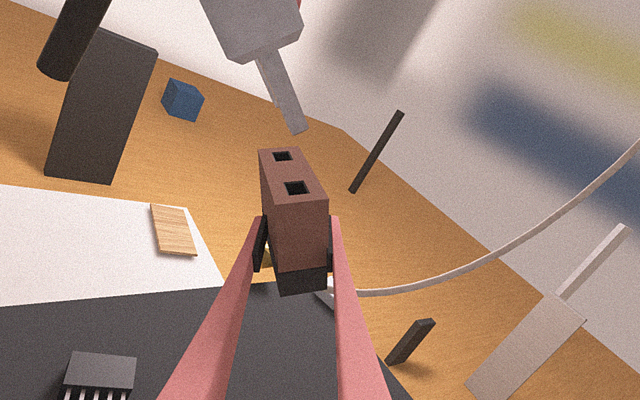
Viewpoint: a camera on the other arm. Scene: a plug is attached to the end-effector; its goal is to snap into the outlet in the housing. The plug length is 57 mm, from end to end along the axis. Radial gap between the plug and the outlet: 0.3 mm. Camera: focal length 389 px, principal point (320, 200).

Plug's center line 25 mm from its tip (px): (245, 10)
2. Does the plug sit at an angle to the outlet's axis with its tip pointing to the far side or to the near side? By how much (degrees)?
Far side, 5.0 degrees
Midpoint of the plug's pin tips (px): (289, 114)
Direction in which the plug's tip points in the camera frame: [0.33, 0.77, 0.54]
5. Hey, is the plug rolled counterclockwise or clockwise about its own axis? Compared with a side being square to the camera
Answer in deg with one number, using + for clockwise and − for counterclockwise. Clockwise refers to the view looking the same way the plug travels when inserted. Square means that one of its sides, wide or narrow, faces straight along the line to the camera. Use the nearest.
-3.7
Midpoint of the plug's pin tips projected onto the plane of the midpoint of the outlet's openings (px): (291, 175)
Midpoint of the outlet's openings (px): (288, 170)
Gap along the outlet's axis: 16.5 mm
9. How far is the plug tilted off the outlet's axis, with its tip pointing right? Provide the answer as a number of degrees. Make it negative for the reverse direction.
20.4
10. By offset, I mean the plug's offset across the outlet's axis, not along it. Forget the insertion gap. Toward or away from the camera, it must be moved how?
Away from the camera
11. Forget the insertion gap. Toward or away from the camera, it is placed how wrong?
Too much toward the camera
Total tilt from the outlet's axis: 21.0 degrees
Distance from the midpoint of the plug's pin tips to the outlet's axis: 3.4 mm
